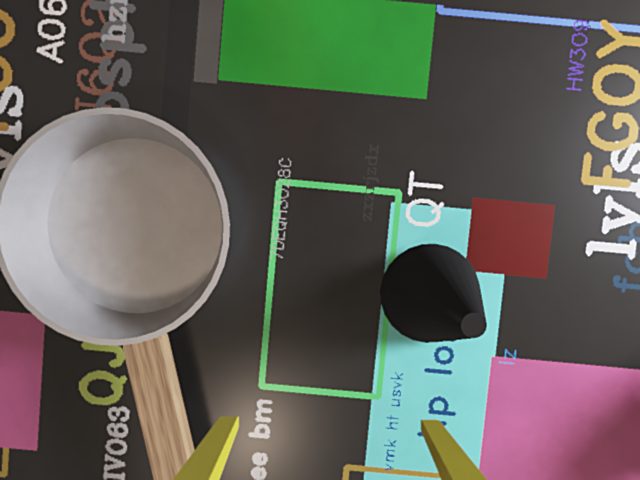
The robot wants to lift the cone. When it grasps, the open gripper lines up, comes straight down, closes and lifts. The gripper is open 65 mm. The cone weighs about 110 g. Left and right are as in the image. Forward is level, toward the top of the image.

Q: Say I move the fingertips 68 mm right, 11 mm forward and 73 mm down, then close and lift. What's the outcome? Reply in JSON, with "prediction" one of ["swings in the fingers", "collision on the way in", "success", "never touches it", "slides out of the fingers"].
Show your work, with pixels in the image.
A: Open fingertips: (397, 336) and (524, 338)
Their height above the table: 64 mm
Way in: clear.
The fingers overlap it by 10 mm from their tips.
They meet a corner or a slope.
That's too steep for friction to hold.
Answer: {"prediction": "slides out of the fingers"}
